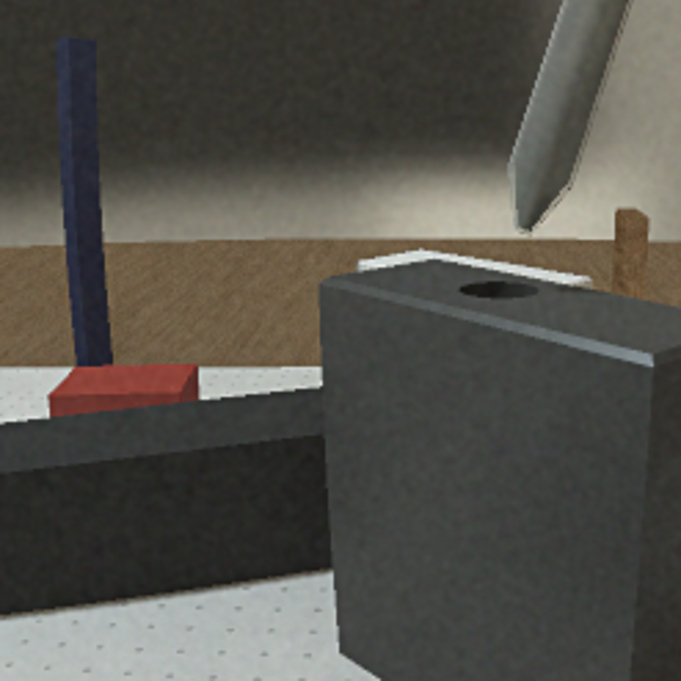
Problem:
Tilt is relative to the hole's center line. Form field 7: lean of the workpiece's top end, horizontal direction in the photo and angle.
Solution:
Right, 17°
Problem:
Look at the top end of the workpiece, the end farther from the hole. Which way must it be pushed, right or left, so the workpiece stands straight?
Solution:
Left
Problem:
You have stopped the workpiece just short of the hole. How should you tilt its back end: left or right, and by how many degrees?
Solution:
Left, 17°
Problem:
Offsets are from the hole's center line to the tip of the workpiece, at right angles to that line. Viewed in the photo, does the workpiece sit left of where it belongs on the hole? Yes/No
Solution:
No
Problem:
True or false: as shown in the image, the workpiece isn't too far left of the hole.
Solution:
True
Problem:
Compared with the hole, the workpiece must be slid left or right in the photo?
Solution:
Left
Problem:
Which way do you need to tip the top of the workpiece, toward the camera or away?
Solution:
toward
